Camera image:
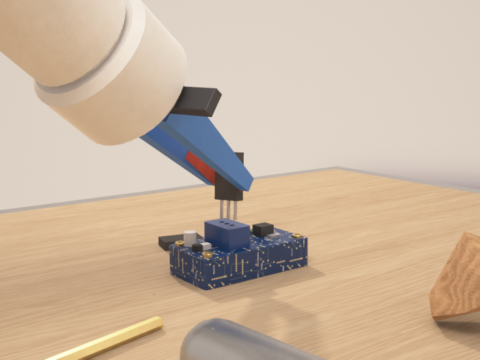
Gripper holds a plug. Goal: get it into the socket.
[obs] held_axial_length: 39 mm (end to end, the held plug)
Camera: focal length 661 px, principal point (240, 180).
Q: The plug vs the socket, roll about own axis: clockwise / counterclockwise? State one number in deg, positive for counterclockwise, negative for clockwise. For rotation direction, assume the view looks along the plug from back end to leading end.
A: 16
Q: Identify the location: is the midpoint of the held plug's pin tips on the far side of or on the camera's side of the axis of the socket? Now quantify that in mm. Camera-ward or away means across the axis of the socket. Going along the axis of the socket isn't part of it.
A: Hard to tell from this view: probably between 9 mm to the camera's side and 2 mm to the far side. A closer look or another angle would help.
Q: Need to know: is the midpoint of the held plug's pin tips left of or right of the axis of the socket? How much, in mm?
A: right, 1 mm
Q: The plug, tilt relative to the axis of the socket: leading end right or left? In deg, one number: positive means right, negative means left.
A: -2
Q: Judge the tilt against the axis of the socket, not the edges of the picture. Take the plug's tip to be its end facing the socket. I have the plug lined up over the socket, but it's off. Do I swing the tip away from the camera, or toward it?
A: Away from the camera.
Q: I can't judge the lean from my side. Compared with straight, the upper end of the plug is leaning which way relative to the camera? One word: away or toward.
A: away
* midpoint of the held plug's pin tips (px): (228, 219)
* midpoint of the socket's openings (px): (226, 223)
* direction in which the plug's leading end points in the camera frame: [-0.02, 1.00, 0.05]
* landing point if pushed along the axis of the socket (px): (228, 223)
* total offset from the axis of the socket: 1 mm
